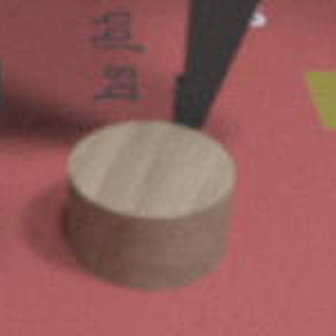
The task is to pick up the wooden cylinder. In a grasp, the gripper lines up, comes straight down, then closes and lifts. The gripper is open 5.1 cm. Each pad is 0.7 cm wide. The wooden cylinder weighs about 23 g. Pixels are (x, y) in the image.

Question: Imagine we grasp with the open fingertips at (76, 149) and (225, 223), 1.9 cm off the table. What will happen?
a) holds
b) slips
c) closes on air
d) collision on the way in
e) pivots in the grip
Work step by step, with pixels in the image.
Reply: Way in: clear.
The fingers overlap it by 0.6 cm from their tips.
Width at the pads: 4.3 cm
Once gripped, the pads press on it head-on.
Weight: about 23 g
Center of mass: (149, 203), 0.1 cm horizontally from the middle of where it's gripped
The pads can hold that.
Answer: a
